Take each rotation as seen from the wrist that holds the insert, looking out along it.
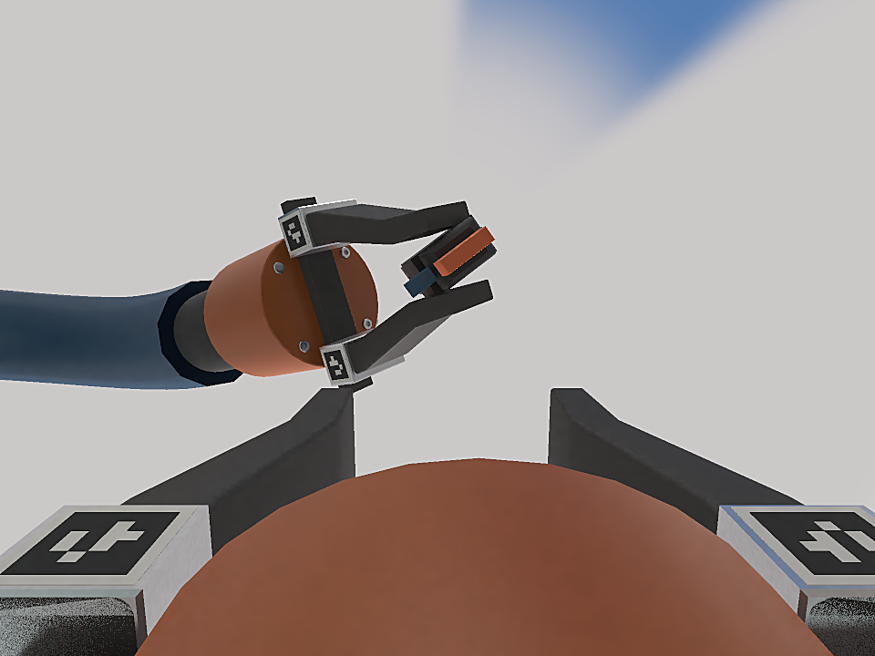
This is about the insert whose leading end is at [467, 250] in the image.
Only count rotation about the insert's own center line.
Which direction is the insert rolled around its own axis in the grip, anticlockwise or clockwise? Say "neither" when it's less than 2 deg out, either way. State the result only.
Clockwise
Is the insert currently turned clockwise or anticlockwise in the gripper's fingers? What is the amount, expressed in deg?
20 deg clockwise
